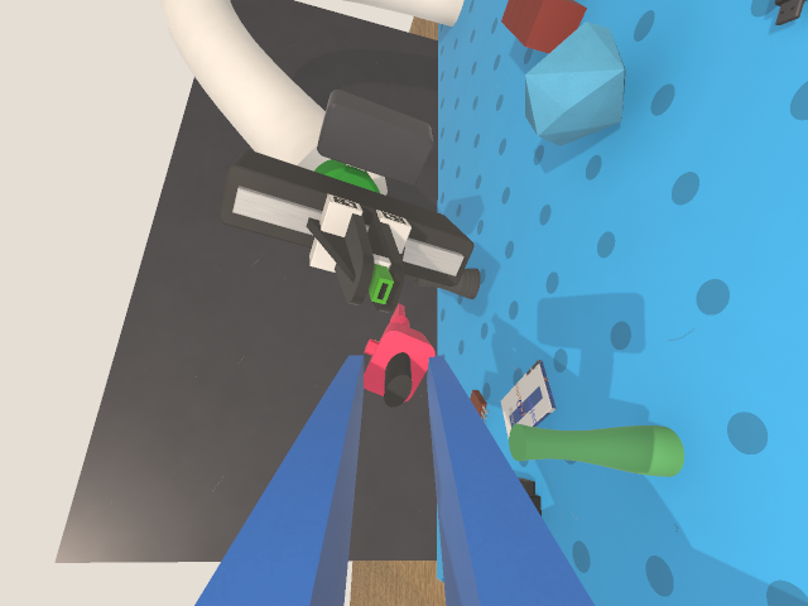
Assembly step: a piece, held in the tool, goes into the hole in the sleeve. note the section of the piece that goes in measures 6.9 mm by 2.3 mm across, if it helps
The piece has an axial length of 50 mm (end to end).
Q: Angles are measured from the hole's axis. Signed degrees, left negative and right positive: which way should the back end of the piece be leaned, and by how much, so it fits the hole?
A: +9°
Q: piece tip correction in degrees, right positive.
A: -9
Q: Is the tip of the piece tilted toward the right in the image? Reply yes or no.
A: yes
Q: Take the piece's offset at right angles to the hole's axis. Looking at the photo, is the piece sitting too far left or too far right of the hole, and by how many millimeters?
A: Too far right, 2.1 mm
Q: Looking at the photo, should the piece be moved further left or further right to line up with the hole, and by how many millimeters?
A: Further left, 2.1 mm
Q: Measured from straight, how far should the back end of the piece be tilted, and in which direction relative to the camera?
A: 8°, away from the camera
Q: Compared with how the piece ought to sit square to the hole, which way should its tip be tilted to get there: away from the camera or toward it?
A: Toward it
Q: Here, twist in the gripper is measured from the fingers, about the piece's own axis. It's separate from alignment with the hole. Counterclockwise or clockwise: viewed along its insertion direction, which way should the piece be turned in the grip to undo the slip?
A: It should be turned counterclockwise in the grip.
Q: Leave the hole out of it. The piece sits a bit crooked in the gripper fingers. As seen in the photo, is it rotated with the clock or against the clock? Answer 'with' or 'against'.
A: with
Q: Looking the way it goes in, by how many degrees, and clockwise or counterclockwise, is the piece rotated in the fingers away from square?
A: It's rotated 25° clockwise away from square.
